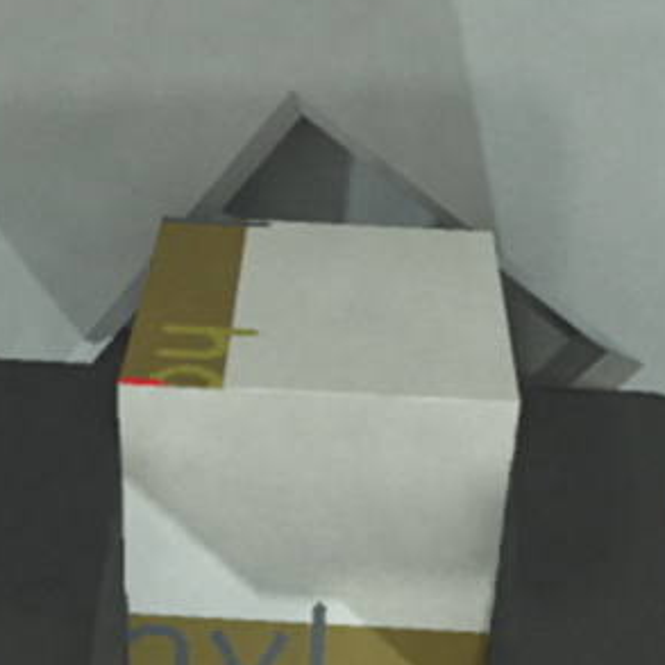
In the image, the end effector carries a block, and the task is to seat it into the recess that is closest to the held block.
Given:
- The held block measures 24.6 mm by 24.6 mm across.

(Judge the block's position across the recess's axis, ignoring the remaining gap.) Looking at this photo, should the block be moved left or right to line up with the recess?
It should be moved right.

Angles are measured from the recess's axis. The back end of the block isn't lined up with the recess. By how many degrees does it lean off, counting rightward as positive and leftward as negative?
+8°

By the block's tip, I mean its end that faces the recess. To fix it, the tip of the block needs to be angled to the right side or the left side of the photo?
It needs to be angled to the right side.

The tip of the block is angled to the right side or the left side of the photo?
It is angled to the left side.

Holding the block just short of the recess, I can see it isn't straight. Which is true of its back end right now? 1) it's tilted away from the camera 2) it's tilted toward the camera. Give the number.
2

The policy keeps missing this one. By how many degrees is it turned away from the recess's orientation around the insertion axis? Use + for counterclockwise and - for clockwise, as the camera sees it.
35°

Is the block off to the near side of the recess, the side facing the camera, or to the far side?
near

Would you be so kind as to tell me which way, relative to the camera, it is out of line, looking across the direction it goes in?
Toward the camera
